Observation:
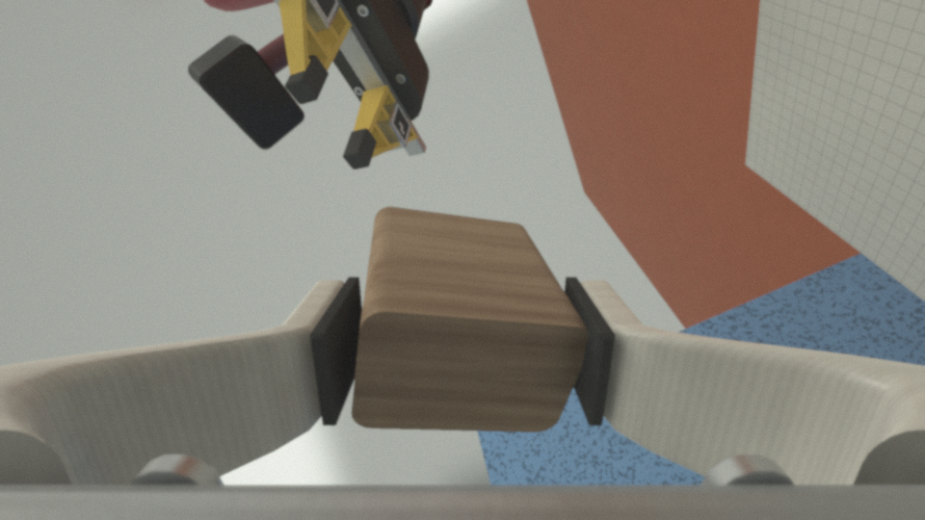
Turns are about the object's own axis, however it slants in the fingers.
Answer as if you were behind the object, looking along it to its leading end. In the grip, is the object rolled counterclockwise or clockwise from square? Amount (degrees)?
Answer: Clockwise, 11°
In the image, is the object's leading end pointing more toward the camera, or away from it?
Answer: Away
